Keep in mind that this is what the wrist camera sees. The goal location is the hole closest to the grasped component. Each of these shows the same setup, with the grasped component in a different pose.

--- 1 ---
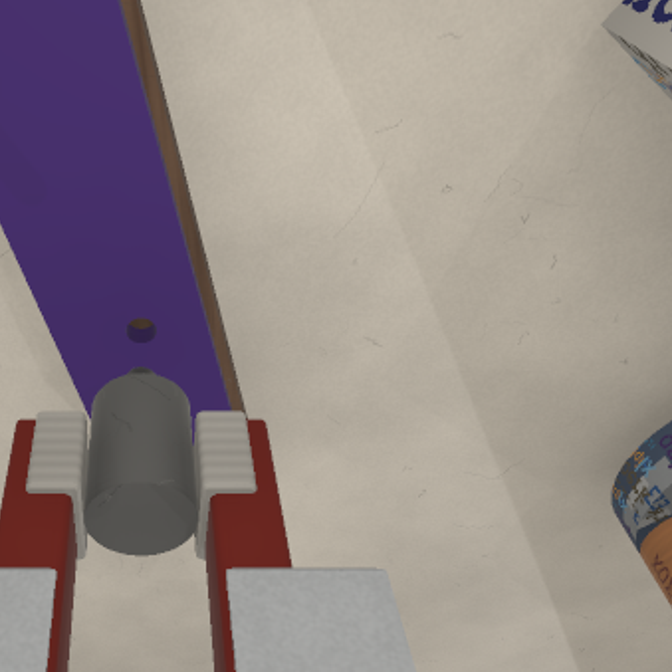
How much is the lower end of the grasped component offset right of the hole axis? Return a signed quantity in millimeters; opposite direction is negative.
-0.1
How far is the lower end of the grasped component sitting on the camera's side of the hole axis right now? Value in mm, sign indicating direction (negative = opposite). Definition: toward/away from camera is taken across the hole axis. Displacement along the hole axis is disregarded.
0.0
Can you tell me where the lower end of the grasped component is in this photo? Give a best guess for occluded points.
(141, 378)
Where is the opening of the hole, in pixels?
(141, 330)
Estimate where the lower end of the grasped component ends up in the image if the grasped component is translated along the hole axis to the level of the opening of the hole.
(140, 330)

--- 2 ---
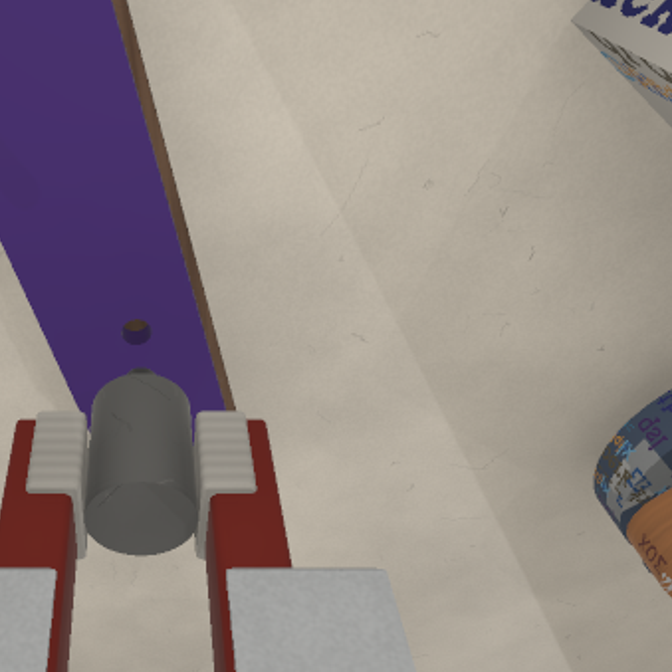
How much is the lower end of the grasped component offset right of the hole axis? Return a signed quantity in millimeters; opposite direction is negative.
0.0
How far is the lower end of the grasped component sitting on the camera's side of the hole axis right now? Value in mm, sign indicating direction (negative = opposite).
-0.1
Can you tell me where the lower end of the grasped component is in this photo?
(141, 379)
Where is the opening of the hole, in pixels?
(136, 332)
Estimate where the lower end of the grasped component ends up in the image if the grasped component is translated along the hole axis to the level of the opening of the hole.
(136, 332)

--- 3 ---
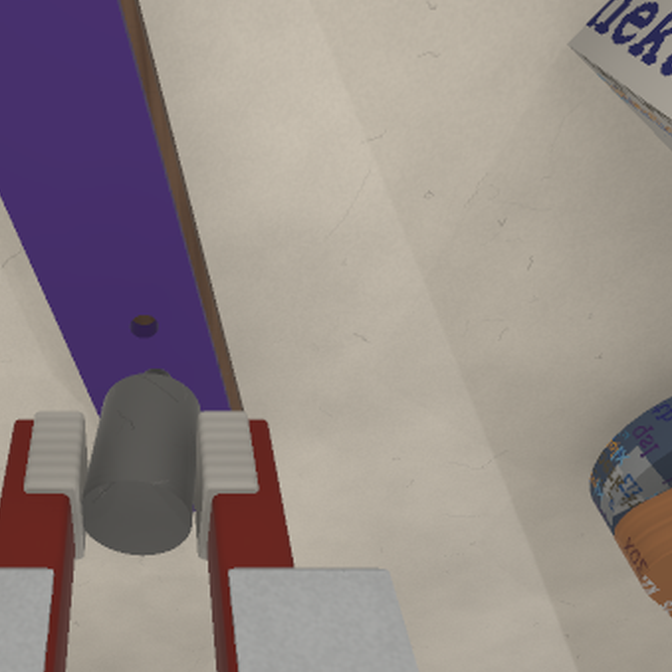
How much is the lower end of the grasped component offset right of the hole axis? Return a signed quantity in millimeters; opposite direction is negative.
+2.3
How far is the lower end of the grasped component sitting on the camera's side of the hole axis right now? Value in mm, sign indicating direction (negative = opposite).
+5.1
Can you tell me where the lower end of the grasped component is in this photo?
(156, 380)
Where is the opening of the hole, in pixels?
(144, 326)
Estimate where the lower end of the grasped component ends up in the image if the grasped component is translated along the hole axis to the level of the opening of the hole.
(154, 305)

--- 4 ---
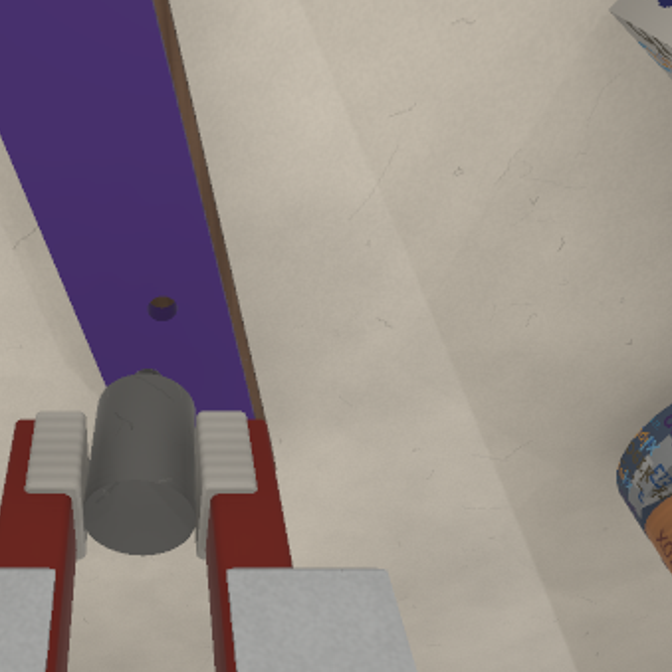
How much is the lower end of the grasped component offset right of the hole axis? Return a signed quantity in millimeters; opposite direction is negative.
-3.0
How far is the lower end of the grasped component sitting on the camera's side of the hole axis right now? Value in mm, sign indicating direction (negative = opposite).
-0.8
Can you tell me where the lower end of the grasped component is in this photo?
(148, 380)
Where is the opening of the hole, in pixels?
(162, 309)
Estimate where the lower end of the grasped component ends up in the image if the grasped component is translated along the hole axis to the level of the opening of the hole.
(147, 312)

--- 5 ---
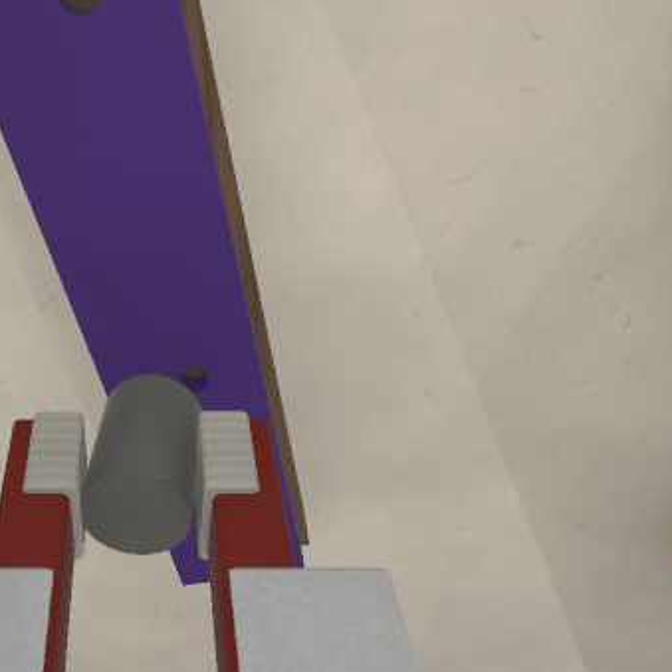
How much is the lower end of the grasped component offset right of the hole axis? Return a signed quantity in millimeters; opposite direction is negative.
-6.2
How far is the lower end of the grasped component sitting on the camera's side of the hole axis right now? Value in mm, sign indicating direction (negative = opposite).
+2.6
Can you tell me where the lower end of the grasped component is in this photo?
(159, 385)
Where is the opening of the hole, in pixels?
(193, 379)
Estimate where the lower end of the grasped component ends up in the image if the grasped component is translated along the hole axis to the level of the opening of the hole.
(160, 367)

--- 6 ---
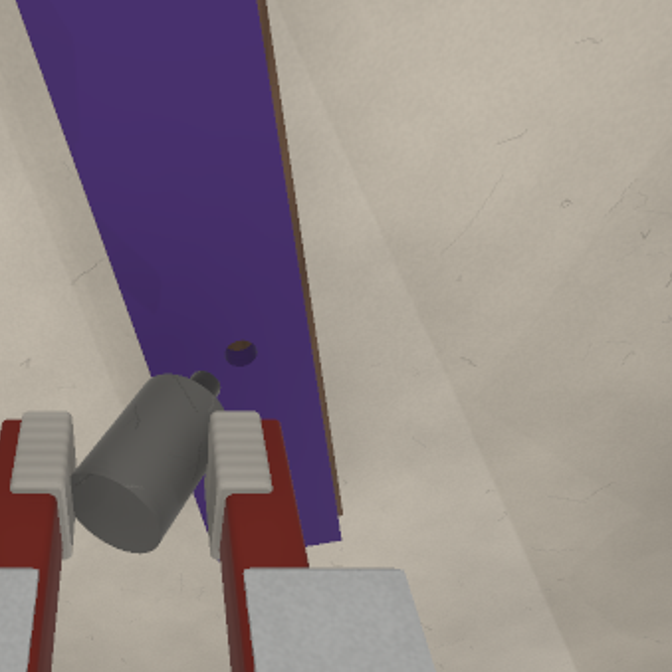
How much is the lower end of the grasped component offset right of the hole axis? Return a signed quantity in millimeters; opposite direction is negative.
-6.7
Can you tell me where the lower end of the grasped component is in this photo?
(206, 383)
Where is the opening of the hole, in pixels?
(240, 353)
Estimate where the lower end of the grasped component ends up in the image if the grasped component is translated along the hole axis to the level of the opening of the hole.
(203, 358)

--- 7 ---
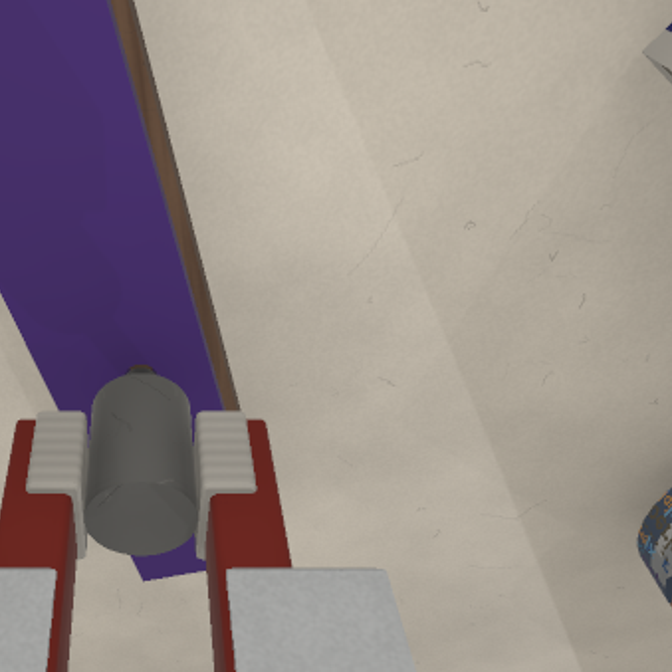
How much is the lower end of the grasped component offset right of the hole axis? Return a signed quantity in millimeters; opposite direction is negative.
0.0
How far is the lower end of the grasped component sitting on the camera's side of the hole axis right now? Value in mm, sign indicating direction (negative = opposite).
0.0
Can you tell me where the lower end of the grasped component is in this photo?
(141, 379)
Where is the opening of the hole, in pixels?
(141, 377)
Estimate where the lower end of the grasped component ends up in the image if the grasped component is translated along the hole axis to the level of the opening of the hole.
(141, 377)

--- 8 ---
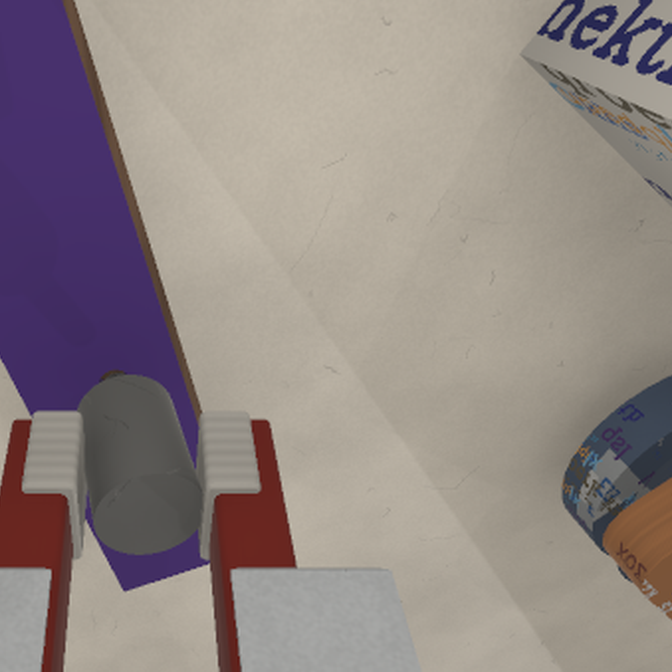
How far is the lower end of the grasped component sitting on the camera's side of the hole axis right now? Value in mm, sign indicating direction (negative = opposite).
+2.7
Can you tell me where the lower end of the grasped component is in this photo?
(117, 385)
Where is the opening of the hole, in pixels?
(114, 383)
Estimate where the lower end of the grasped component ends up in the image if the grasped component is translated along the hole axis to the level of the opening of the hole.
(113, 371)
